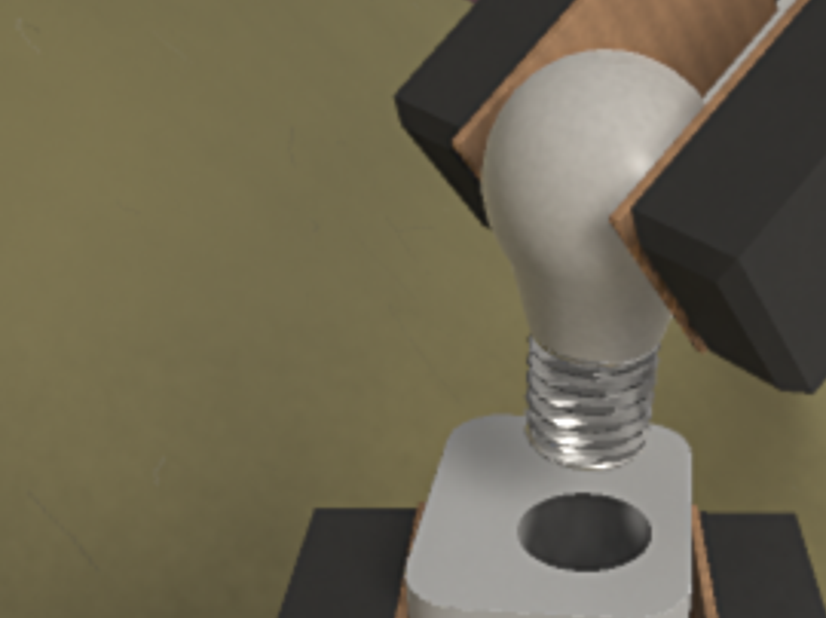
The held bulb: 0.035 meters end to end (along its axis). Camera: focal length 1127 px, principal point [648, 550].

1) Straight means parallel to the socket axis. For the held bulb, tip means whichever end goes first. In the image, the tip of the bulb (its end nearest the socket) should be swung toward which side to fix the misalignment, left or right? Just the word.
right

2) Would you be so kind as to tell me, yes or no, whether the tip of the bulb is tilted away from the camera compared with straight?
Yes

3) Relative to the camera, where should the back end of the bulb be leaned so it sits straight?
Away from the camera
